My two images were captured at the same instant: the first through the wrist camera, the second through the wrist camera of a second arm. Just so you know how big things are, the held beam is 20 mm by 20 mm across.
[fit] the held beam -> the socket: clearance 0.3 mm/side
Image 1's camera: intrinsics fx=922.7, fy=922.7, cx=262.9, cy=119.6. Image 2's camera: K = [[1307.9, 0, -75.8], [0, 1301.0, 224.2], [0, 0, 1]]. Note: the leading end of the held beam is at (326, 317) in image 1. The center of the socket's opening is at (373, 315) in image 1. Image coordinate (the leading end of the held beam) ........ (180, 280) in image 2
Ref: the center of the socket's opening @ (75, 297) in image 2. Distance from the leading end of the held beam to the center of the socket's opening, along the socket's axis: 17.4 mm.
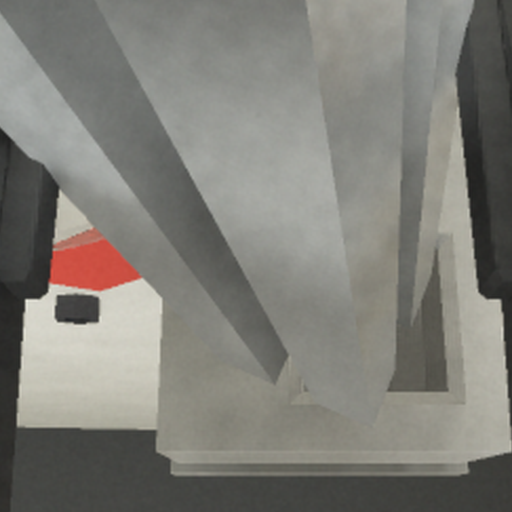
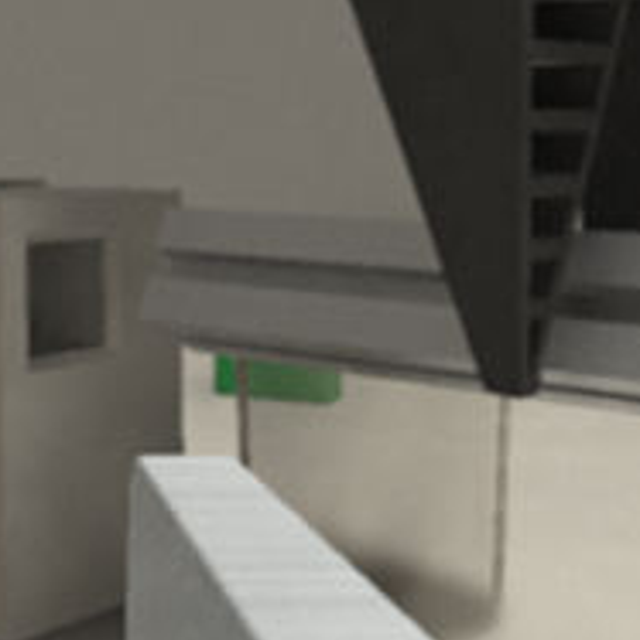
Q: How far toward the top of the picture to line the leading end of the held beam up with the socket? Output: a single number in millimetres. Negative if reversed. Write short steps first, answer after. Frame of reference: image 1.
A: Tip at (326, 317), socket at (373, 315)
Gap along the axis ≈ 17.4 mm
Pushed straight in, it lands at (318, 340)
Its miss has a component of 25.2 px toward the bottom of the picture
Scale that way ≈ 7.08 px/mm
Offset = 25.2 / 7.08 = 3.6 mm
=> 3.6
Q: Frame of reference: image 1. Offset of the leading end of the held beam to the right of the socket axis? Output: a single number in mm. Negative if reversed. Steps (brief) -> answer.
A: Tip at (326, 317), socket at (373, 315)
Gap along the axis ≈ 17.4 mm
Pushed straight in, it lands at (318, 340)
Its miss has a component of 55.8 px to the left
Scale that way ≈ 7.01 px/mm
Offset = 55.8 / 7.01 = 8.0 mm
=> -8.0
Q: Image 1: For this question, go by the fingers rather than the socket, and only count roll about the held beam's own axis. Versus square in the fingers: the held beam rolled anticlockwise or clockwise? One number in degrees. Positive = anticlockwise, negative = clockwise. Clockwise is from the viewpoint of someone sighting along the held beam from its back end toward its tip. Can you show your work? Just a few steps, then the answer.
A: Across its tip, its midline runs from (254, 287) to (402, 349)
Square in the fingers, that would run from (247, 319) to (407, 315)
So it's rolled about 24° clockwise
=> -24
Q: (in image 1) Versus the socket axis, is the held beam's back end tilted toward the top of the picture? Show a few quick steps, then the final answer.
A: Tip at (326, 317)
50 mm back along its center line: (285, 173)
If it were straight, that would be at (369, 190)
The difference has a component of 18.7 px toward the top of the picture
At about 12.65 px/mm, that's 18.7 / 12.65 = 1.5 mm
Its back end leans asin(1.5 / 50) = 2° that way, so its tip points toward the bottom of the picture
=> yes
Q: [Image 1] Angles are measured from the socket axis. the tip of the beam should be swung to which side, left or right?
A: left
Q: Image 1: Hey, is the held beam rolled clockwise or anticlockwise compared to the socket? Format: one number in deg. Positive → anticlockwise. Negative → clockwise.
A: -24
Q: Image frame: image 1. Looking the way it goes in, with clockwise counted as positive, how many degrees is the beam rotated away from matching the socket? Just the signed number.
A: +24
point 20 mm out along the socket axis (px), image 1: (391, 284)
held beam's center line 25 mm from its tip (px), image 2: (315, 294)
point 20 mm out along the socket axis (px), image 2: (162, 306)
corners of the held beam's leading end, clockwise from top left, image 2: (165, 206), (219, 246), (194, 351), (137, 318)
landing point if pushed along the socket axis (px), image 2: (104, 274)
